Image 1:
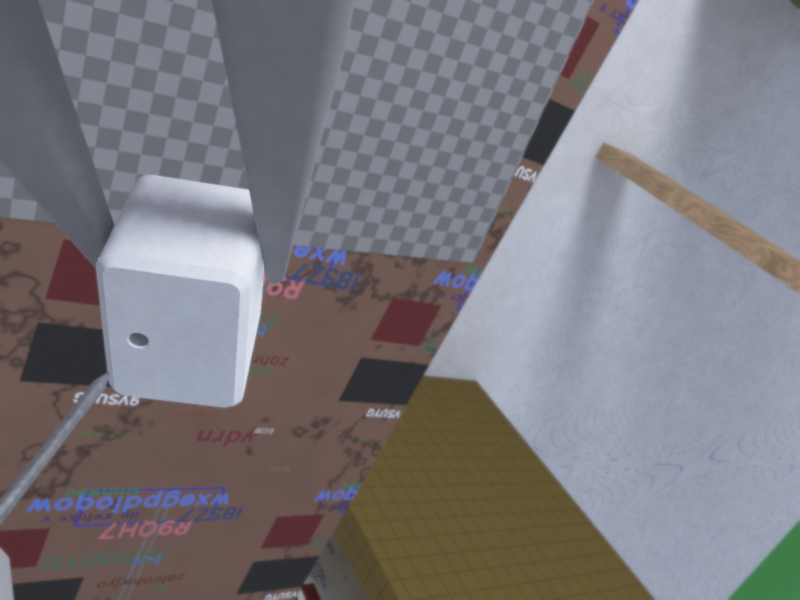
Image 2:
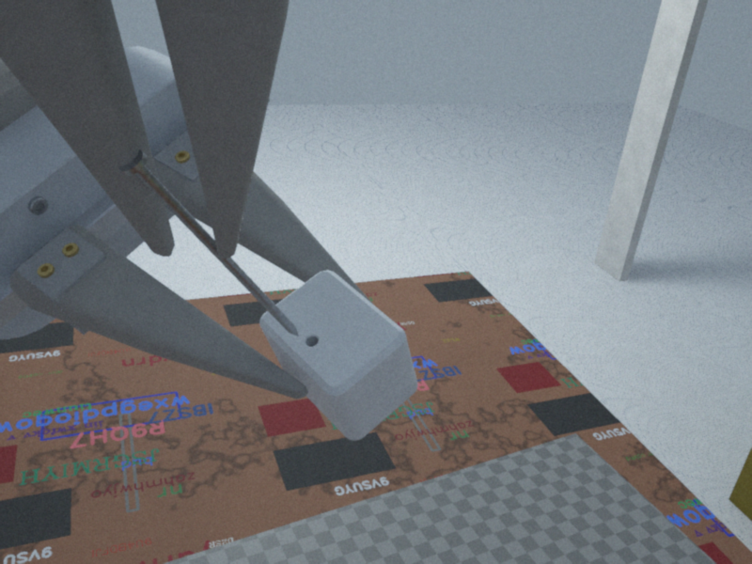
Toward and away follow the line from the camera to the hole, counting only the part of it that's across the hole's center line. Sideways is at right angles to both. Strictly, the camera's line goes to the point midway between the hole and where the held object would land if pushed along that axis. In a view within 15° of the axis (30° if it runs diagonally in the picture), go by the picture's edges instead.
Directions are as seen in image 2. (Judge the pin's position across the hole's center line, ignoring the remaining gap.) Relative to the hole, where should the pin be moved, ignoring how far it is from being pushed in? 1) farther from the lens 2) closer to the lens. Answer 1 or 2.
1

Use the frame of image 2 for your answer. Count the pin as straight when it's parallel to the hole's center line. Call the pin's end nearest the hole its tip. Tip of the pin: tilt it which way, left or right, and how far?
12.4° to the left

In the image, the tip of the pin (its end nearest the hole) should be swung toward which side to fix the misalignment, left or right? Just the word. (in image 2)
left

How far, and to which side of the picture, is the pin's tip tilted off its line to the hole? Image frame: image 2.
12.4° to the right

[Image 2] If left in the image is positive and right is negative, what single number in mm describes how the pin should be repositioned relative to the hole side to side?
-2.2 mm

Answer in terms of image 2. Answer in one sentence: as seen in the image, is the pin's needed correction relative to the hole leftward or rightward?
Its needed correction is rightward.
